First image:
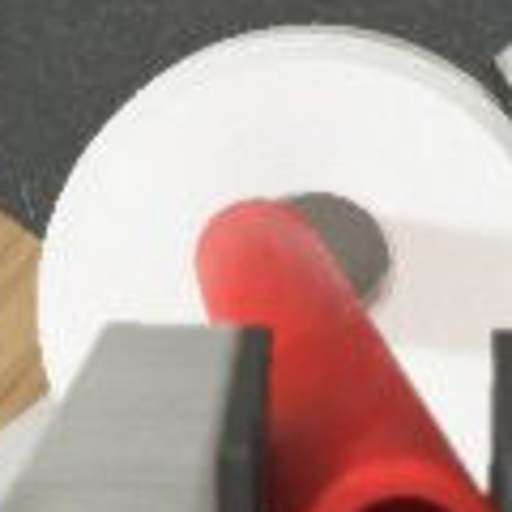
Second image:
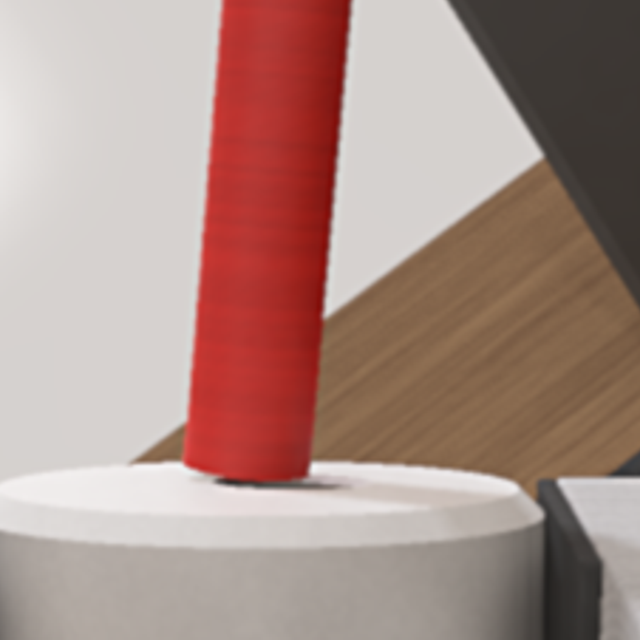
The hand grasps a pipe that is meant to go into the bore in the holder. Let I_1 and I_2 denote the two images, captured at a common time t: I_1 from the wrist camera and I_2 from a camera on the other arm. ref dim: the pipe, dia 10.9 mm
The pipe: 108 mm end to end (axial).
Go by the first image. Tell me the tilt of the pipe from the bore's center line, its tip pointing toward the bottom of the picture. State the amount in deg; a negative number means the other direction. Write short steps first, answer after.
Tip at [257, 261]
50 mm back along its center line: [305, 364]
If it were straight, that would be at [224, 363]
The difference has a component of 2.0 px toward the bottom of the picture
At about 14.55 px/mm, that's 2.0 / 14.55 = 0.1 mm
Its rear end leans asin(0.1 / 50) = 0° that way
Answer: 0
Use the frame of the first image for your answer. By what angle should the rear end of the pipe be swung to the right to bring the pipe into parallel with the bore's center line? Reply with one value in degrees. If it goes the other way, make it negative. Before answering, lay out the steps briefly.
Tip at [257, 261]
50 mm back along its center line: [305, 364]
If it were straight, that would be at [224, 363]
The difference has a component of 81.2 px to the right
At about 14.74 px/mm, that's 81.2 / 14.74 = 5.5 mm
Its rear end leans asin(5.5 / 50) = 6° that way, so its tip points to the left
Answer: -6
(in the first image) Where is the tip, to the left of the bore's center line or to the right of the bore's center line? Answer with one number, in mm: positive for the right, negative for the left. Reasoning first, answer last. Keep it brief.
Tip at [257, 261], bore at [318, 263]
Gap along the axis ≈ 0.8 mm
Pushed straight in, it lands at [258, 259]
Its miss has a component of 60.5 px to the left
Scale that way ≈ 11.78 px/mm
Offset = 60.5 / 11.78 = 5.1 mm
Answer: -5.1
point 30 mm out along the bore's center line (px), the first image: [308, 319]
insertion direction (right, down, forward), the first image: [-0.03, -0.09, 1.00]
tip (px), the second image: [246, 469]
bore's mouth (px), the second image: [292, 481]
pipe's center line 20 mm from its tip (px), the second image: [266, 235]
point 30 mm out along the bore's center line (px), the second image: [293, 121]
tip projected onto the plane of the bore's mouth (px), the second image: [246, 477]
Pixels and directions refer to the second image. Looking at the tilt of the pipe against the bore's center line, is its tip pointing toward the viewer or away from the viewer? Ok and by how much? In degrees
4 degrees away
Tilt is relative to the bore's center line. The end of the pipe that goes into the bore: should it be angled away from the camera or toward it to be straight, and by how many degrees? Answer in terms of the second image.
Toward the camera, 4°
